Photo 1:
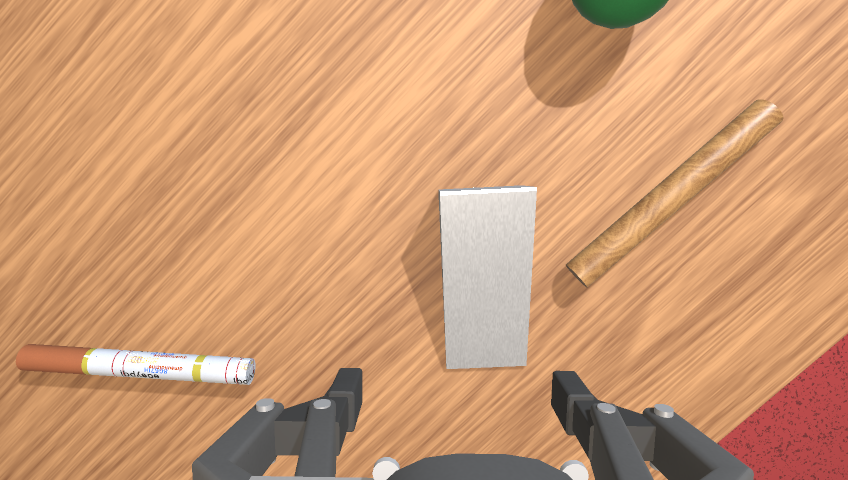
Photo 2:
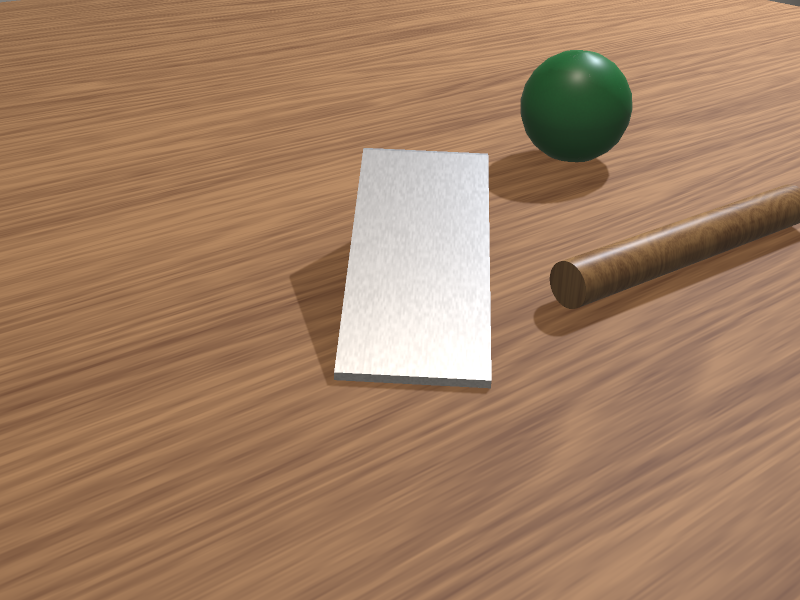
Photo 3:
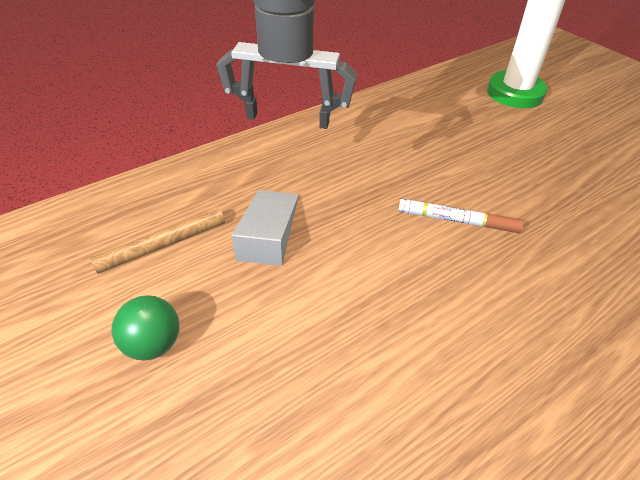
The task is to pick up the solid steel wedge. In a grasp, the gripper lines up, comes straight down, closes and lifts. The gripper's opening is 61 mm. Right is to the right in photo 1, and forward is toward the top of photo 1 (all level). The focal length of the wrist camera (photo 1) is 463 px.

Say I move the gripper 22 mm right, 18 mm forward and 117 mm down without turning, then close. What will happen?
It's held firmly, and lifts cleanly.

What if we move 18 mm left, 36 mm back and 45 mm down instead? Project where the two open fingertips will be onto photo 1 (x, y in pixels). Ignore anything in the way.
(336, 417) and (478, 419)

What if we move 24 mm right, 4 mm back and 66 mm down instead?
(434, 330) and (565, 331)

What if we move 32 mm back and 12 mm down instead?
(368, 455) and (539, 457)

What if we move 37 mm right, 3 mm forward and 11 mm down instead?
(474, 364) and (651, 366)
